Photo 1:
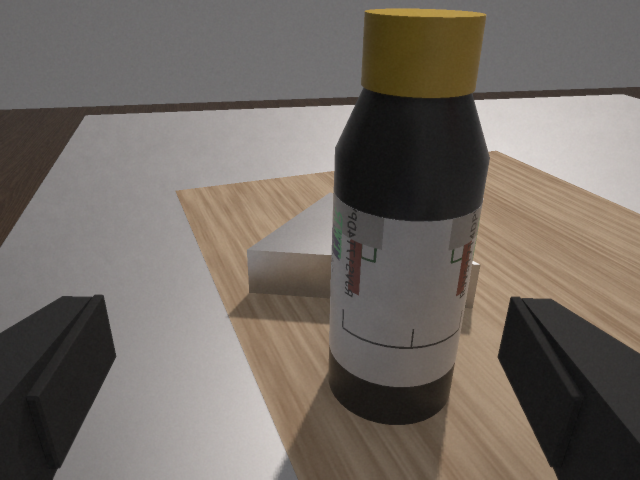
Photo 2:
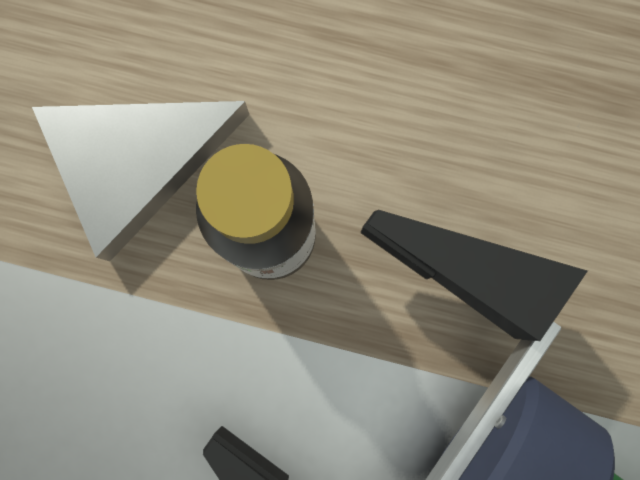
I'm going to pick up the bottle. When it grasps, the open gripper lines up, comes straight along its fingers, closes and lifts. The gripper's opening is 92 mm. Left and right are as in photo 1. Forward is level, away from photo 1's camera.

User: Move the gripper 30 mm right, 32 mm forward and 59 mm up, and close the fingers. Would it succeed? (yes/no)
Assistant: yes
